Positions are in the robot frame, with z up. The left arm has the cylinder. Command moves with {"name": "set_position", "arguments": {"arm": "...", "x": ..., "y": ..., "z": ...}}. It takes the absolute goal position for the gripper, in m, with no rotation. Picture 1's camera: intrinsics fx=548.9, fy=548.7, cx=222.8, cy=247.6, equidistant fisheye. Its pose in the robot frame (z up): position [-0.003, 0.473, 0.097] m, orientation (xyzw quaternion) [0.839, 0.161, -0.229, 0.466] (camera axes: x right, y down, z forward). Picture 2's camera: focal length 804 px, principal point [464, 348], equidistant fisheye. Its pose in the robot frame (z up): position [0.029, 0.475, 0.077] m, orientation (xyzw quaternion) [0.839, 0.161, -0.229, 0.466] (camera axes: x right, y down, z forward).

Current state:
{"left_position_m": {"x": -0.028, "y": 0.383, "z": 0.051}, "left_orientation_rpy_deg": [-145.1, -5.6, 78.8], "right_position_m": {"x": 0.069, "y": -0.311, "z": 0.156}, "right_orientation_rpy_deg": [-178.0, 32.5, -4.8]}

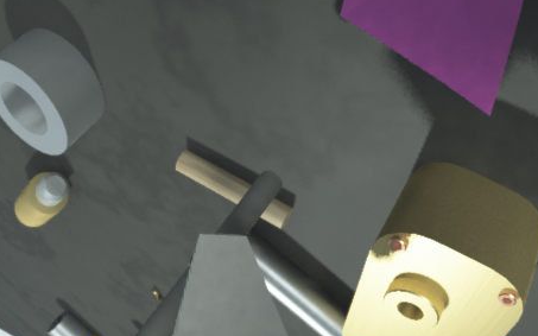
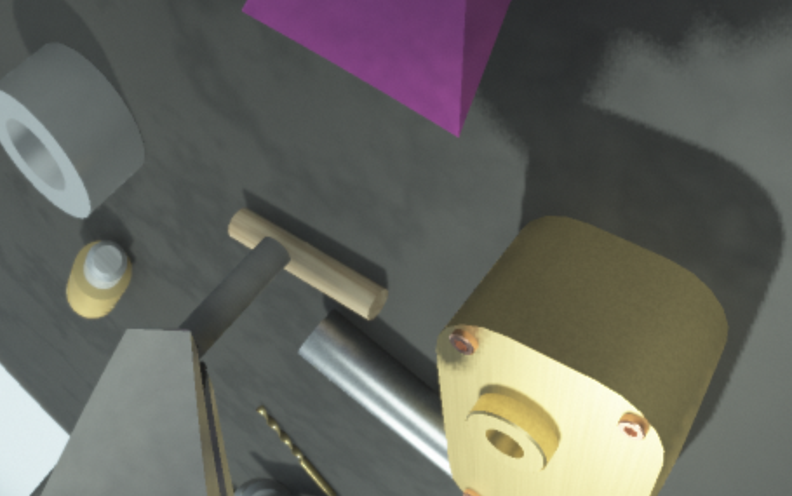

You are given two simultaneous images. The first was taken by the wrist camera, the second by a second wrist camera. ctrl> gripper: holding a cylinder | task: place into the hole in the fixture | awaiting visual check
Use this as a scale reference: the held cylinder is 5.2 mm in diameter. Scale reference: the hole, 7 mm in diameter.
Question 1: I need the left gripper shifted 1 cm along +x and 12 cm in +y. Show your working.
Now at {"x": -0.028, "y": 0.383, "z": 0.051}
Move by {"x": 0.010, "y": 0.120, "z": 0.000}
x: -0.028 + 0.010 = -0.018
y: 0.383 + 0.120 = 0.503
z: 0.051 + 0.000 = 0.051
=> {"name": "set_position", "arguments": {"arm": "left", "x": -0.018, "y": 0.503, "z": 0.051}}
